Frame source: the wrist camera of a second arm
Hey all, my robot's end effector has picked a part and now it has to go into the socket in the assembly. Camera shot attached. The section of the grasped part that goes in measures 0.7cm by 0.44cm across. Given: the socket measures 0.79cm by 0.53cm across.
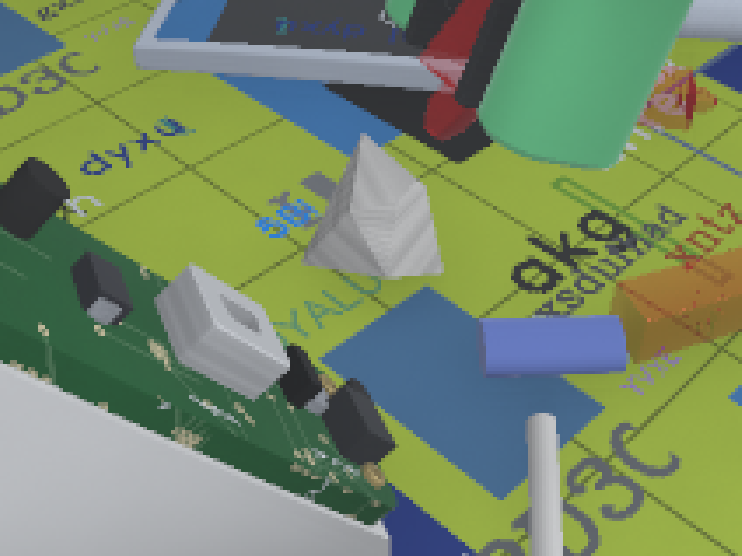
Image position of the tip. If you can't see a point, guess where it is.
(433, 134)

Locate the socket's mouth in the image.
(242, 314)

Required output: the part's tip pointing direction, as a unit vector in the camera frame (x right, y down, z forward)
[-0.60, 0.74, 0.29]

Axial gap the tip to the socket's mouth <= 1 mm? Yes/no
No

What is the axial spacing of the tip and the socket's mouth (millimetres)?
35.7

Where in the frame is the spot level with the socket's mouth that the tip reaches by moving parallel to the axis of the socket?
(242, 314)
